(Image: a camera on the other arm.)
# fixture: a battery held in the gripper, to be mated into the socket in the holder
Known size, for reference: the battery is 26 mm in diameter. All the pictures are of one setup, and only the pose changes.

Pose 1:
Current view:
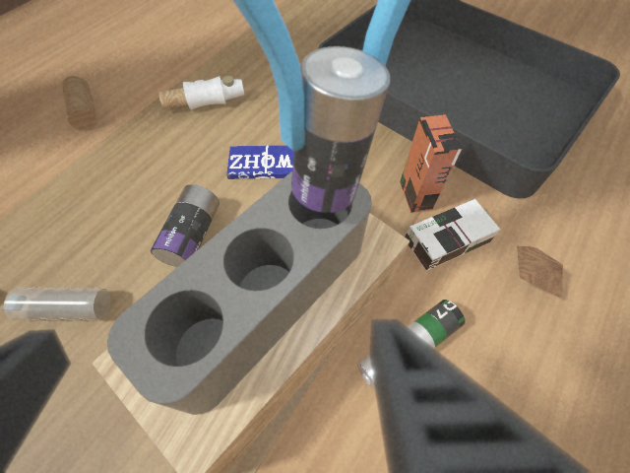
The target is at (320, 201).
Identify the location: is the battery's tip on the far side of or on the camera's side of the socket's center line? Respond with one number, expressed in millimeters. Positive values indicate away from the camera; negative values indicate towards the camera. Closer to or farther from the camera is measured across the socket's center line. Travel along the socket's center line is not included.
-2
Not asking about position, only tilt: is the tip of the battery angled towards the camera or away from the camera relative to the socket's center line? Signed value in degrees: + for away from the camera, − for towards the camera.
-4.5
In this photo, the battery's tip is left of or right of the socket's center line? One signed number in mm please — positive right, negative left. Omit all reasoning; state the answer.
1
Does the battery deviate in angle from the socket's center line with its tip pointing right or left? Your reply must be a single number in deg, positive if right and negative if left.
-5.8
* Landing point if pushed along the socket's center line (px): (323, 205)

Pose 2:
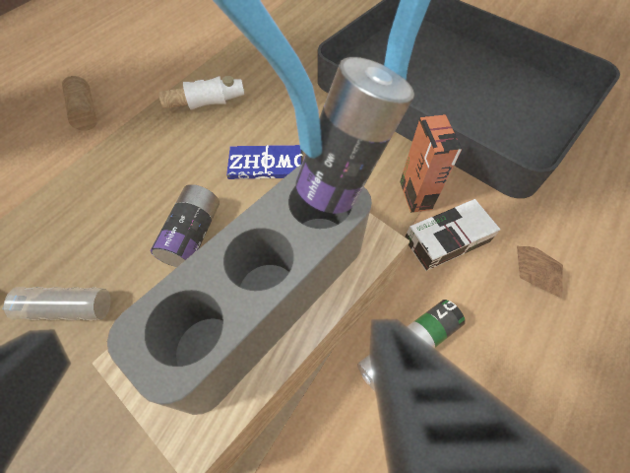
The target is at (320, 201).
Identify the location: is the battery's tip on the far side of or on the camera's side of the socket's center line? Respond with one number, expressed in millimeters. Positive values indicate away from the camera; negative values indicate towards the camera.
1
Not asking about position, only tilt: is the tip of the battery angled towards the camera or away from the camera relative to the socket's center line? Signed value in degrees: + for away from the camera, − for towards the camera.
-12.3
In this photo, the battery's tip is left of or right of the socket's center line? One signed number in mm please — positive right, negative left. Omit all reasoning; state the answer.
2
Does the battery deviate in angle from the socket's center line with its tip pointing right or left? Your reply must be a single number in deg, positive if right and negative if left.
-17.6
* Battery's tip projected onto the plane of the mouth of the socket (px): (325, 200)

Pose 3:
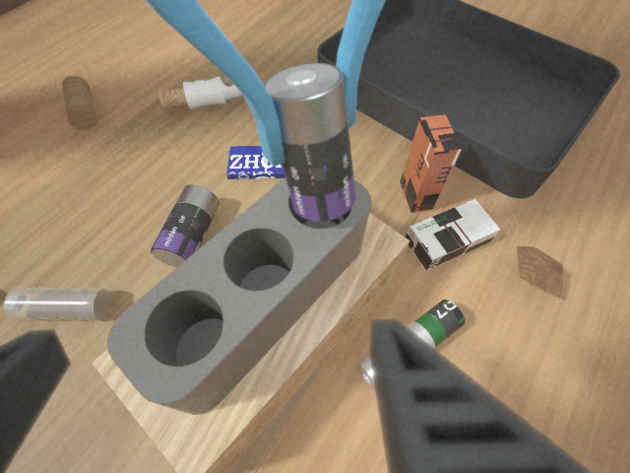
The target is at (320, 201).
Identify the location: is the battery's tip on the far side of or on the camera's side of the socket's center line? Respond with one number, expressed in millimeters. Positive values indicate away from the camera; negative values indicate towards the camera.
-3
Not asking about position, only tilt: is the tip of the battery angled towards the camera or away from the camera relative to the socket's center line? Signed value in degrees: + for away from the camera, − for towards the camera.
-13.0
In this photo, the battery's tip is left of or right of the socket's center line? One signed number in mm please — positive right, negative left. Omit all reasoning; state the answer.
2
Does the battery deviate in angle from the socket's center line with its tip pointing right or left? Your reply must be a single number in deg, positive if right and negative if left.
9.7
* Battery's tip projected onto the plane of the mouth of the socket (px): (323, 208)

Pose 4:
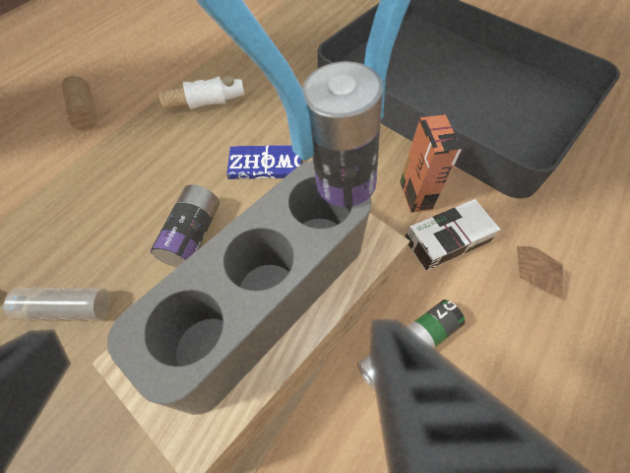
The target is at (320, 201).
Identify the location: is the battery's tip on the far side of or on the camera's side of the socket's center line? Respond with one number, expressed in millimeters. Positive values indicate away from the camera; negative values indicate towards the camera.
10
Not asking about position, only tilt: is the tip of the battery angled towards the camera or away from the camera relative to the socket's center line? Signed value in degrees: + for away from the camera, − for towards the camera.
1.6
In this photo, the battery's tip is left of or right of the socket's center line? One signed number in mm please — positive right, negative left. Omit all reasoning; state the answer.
11
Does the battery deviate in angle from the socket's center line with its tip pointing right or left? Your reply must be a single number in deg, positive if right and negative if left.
6.0
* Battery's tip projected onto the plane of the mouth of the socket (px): (346, 184)

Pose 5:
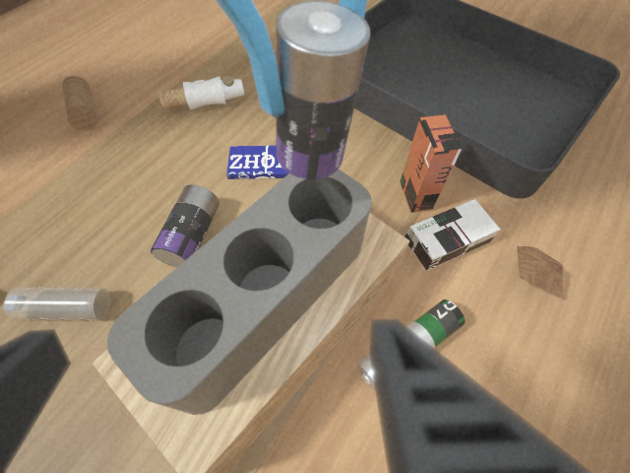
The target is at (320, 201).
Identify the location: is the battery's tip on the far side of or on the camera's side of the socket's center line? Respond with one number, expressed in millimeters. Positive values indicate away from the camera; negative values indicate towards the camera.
7
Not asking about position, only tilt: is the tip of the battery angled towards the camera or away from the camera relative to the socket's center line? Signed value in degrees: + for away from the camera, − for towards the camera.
-0.9
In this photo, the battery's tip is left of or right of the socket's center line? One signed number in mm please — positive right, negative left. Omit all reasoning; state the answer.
-4
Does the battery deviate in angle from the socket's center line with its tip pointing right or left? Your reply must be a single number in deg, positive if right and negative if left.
-4.9
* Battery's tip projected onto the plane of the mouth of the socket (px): (310, 188)
